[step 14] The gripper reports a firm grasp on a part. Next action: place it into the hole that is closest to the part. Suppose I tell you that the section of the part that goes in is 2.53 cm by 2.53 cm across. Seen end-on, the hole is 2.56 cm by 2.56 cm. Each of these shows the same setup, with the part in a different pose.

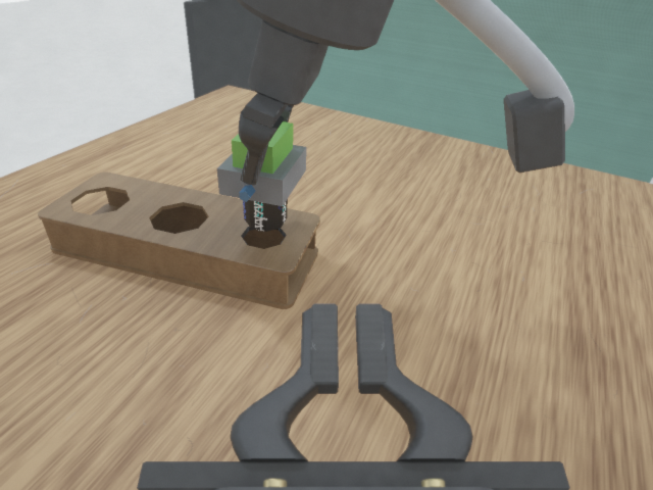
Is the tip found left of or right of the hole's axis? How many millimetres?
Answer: right, 1.5 mm
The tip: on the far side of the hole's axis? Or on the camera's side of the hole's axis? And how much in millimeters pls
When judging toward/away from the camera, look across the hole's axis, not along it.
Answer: far side, 3.6 mm
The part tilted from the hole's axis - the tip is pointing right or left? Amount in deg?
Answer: 0 deg
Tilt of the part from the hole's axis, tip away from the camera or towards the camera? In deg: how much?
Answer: 0 deg
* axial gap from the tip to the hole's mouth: 9.5 mm

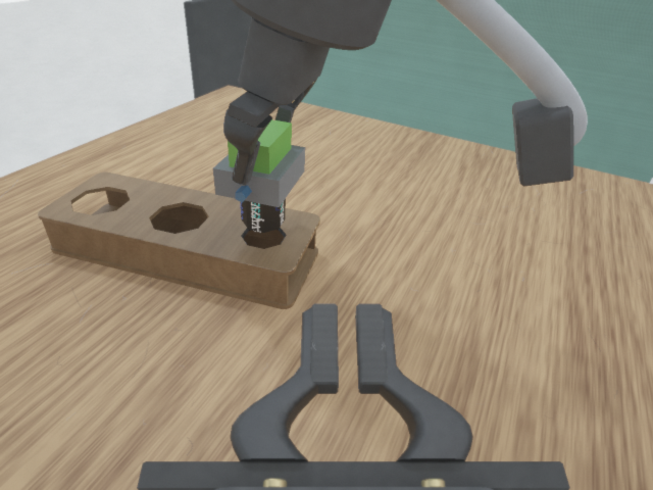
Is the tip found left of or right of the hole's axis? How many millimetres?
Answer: 0.0 mm
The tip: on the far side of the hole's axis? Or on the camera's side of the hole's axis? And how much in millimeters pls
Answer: 0.0 mm
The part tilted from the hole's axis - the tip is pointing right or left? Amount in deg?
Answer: 0 deg
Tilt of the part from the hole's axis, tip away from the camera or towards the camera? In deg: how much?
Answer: 0 deg
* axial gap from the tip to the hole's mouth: 11.1 mm

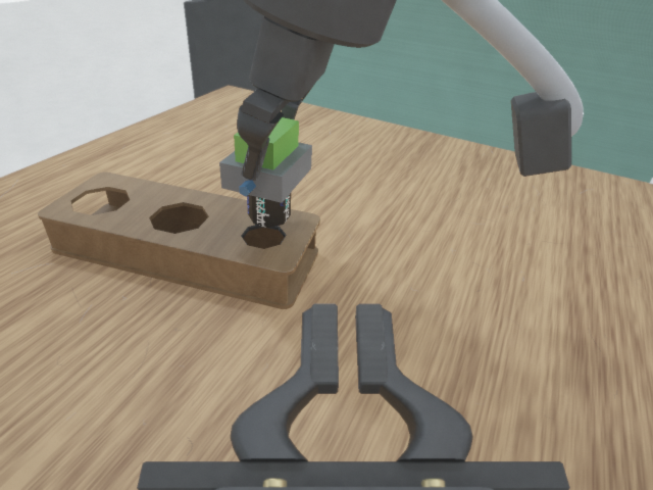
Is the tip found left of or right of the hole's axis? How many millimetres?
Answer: right, 3.7 mm
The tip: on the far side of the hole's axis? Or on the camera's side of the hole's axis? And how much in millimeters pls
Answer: far side, 6.1 mm
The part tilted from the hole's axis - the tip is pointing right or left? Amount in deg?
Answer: 0 deg
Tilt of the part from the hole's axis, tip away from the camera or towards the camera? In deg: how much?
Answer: 0 deg
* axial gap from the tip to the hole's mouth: 10.6 mm

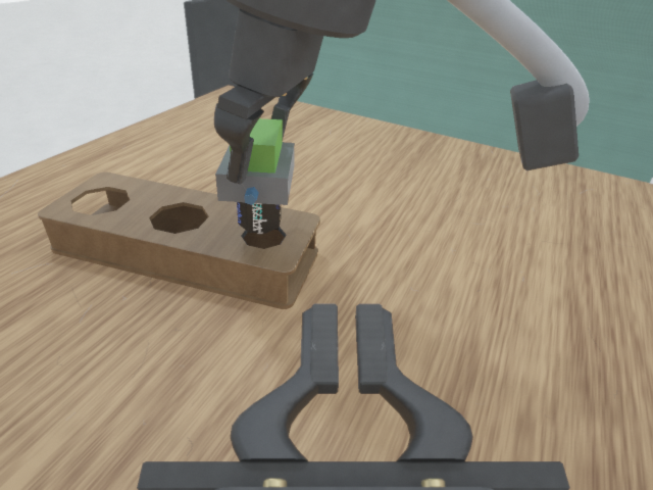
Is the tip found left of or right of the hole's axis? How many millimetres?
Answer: left, 2.1 mm
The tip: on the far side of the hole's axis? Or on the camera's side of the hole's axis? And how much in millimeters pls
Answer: camera's side, 3.2 mm
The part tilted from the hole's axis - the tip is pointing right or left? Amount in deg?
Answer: 0 deg
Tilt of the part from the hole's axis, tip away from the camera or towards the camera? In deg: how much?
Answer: 0 deg
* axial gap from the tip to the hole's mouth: 12.6 mm

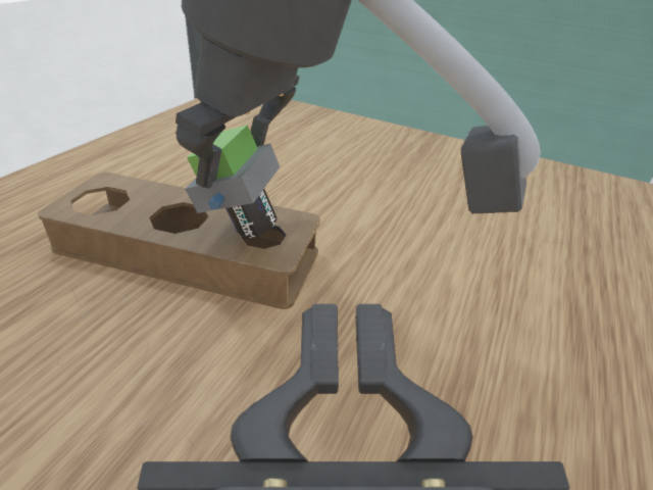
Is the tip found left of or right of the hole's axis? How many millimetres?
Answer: left, 3.6 mm
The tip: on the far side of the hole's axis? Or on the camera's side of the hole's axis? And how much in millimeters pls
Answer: far side, 1.7 mm
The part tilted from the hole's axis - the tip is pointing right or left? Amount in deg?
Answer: right, 20 deg
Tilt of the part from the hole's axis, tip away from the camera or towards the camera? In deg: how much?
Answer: towards, 8 deg
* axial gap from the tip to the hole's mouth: 5.8 mm

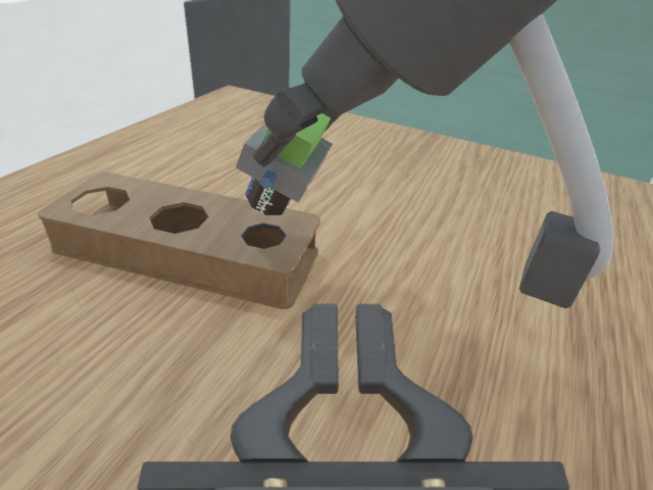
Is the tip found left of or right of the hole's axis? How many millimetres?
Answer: right, 2.0 mm
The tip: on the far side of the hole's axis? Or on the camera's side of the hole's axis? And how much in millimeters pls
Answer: camera's side, 0.9 mm
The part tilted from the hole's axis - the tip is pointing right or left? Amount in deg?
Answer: left, 19 deg
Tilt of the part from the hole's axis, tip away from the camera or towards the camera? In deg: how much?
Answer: away, 10 deg
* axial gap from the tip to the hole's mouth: 26.0 mm

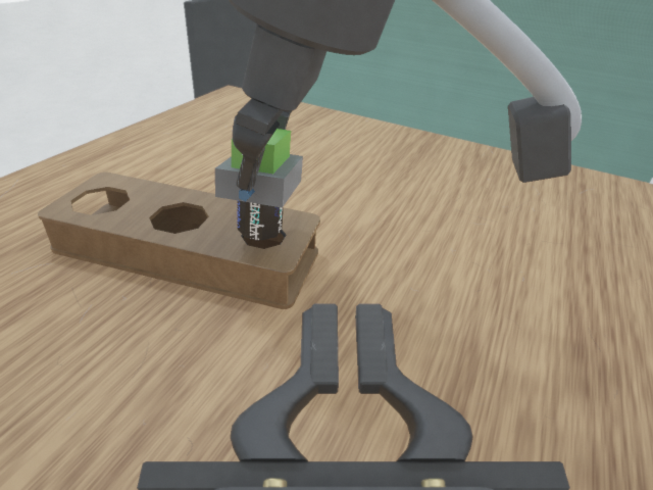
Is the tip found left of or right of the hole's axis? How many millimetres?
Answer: left, 2.4 mm
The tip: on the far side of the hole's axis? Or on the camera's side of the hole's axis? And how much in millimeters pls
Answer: camera's side, 8.5 mm
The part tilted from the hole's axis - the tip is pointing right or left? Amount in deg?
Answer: left, 3 deg
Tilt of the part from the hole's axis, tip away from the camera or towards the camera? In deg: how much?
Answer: towards, 9 deg
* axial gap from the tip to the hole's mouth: 9.8 mm

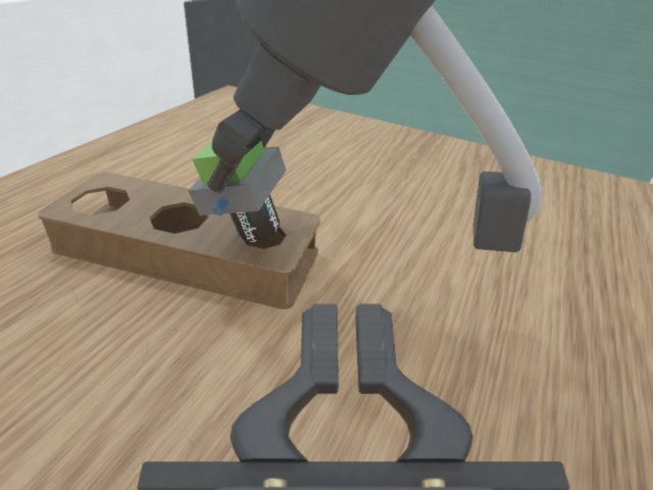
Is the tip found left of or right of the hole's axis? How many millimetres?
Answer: left, 2.4 mm
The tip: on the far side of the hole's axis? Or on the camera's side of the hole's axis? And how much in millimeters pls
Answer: camera's side, 4.8 mm
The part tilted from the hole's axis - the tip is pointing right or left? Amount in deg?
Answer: right, 17 deg
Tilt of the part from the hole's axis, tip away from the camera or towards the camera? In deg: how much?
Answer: towards, 4 deg
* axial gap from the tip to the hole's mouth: 7.8 mm
